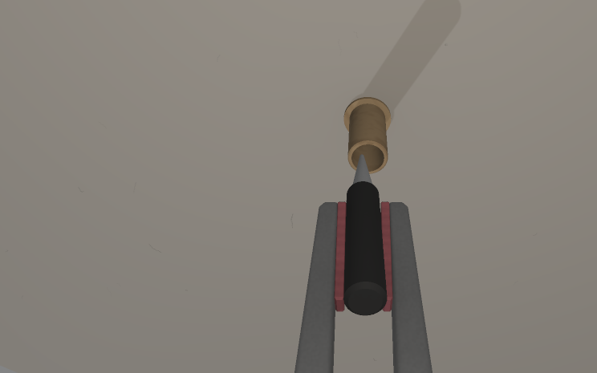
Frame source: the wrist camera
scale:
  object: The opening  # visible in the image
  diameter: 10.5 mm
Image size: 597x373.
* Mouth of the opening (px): (367, 158)
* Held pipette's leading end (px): (361, 156)
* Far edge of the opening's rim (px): (367, 171)
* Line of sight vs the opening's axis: 34°
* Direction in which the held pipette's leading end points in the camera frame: [-0.01, -0.45, 0.89]
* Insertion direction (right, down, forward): [0.00, -0.57, 0.82]
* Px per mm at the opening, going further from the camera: 2.6
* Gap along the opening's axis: 0.2 mm
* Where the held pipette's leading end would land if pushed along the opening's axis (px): (361, 155)
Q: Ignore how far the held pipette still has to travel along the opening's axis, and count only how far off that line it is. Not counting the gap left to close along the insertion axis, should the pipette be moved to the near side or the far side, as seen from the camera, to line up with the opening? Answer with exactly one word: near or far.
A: far
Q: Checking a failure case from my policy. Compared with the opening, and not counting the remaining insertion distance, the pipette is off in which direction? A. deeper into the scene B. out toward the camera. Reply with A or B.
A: B
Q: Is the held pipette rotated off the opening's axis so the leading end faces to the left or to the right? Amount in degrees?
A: 1° left
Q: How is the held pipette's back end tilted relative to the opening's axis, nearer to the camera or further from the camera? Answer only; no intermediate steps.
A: Nearer
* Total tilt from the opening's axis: 8°
